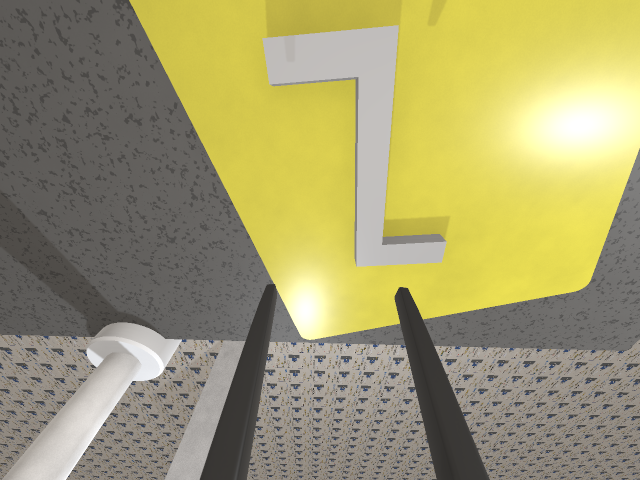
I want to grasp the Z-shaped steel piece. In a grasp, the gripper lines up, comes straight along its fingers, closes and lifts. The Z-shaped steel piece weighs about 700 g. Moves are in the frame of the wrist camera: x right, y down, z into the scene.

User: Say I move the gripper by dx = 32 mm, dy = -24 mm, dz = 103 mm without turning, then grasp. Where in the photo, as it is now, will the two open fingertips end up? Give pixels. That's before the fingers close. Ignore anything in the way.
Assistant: (327, 242) and (394, 244)

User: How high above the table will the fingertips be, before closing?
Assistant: -9 mm

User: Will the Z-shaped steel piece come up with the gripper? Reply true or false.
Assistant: false

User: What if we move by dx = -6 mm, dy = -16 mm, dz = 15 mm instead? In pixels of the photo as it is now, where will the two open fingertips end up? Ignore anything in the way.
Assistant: (271, 257) and (379, 260)

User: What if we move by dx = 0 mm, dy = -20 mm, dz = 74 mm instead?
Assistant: (292, 247) and (368, 249)

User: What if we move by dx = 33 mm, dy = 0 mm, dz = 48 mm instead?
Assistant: (332, 275) and (419, 277)

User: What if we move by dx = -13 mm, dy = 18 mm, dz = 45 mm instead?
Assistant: (271, 300) and (359, 302)

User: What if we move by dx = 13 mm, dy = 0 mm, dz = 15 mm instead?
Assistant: (302, 284) and (410, 286)

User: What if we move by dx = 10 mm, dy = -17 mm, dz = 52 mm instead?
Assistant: (302, 252) and (387, 254)

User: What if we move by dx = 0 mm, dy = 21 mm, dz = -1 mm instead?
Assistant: (276, 327) and (397, 330)
